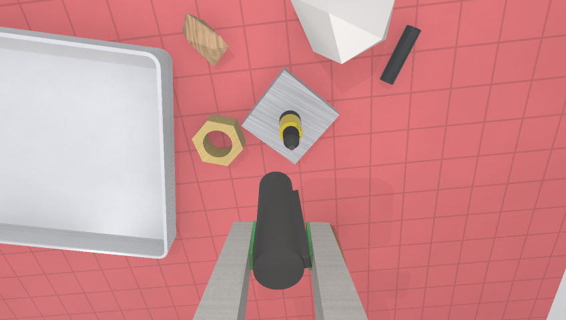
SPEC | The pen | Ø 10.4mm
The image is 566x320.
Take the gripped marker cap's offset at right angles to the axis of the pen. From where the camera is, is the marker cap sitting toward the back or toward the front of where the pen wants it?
back

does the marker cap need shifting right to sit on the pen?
yes

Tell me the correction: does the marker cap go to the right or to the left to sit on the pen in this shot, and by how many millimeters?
To the right, 8.4 millimeters

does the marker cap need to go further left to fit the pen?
no

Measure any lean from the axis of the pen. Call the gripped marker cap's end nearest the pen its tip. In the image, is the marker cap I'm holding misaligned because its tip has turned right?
No

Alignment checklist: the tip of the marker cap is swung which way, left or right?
left

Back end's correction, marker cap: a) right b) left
b

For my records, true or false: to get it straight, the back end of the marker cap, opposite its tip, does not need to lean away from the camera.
False

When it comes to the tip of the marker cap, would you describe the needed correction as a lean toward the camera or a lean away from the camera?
Toward
